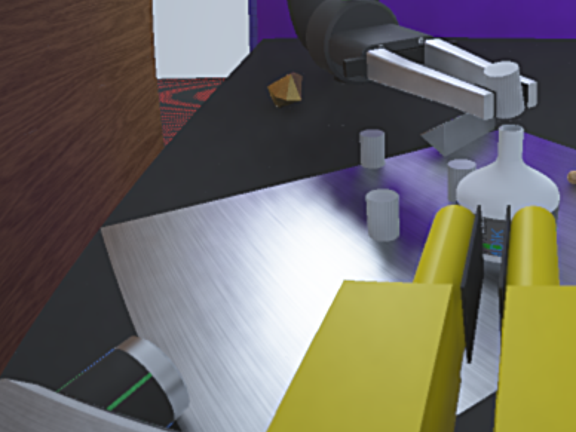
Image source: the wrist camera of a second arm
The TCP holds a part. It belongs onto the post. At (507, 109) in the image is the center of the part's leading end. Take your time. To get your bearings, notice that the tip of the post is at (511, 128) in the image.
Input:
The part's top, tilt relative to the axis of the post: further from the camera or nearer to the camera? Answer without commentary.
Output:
Nearer

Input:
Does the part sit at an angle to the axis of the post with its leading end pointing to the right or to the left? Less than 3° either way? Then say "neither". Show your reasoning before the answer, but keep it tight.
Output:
Leading end at (507, 109)
20 mm back along its center line: (502, 79)
If it were straight, that would be at (509, 76)
The difference has a component of 6.7 px to the left
At about 1.76 px/mm, that's 6.7 / 1.76 = 3.8 mm
Its top leans asin(3.8 / 20) = 11° that way, so its leading end points to the right
Answer: Right

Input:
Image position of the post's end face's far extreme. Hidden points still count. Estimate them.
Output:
(511, 124)

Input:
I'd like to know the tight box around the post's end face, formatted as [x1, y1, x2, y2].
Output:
[499, 124, 523, 131]

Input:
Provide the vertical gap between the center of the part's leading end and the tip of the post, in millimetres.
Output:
10.0 mm

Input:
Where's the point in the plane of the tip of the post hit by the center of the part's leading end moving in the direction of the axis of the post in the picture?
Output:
(507, 126)
